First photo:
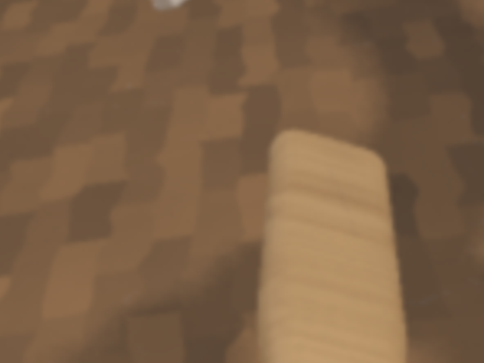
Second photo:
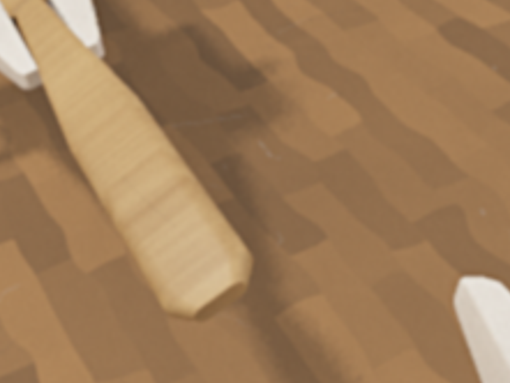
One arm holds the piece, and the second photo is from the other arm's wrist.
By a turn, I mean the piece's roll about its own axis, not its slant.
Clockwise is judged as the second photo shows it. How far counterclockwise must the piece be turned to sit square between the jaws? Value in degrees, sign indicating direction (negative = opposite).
-18

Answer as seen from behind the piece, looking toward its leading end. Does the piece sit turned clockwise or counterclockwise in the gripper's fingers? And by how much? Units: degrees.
clockwise, 18 degrees

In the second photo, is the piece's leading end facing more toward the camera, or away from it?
toward

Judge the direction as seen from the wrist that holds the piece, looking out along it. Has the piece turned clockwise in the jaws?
yes

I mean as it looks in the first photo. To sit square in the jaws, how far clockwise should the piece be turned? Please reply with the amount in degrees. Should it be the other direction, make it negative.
-18
